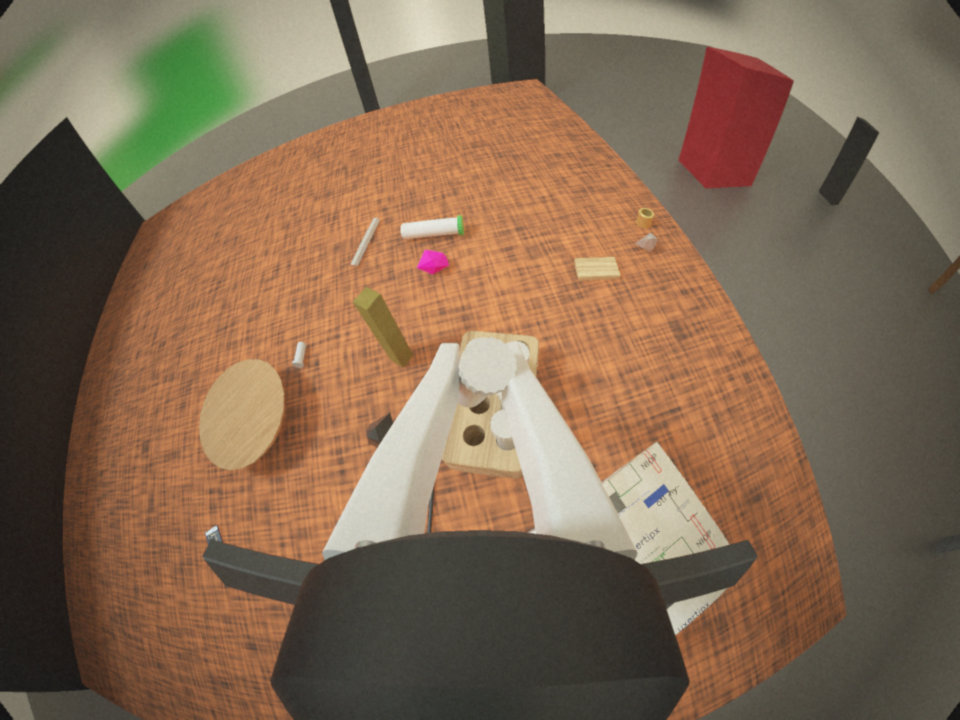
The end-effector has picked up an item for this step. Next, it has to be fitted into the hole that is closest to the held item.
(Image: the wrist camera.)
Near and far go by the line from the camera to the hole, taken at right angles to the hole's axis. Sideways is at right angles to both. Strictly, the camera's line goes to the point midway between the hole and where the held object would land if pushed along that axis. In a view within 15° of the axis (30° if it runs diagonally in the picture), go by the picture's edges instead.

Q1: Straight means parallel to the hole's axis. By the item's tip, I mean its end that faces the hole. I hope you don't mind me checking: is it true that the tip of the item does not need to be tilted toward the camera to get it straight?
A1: No
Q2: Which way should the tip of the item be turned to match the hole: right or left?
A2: Right
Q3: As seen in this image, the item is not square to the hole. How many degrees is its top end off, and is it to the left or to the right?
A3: 6.9 degrees, to the right
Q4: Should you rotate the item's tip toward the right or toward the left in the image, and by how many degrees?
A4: Toward the right, 6.9°
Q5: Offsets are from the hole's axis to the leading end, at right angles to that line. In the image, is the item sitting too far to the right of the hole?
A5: Yes
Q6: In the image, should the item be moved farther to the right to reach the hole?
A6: No
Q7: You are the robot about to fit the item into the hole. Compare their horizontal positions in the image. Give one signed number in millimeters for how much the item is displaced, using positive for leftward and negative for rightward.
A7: -7 mm
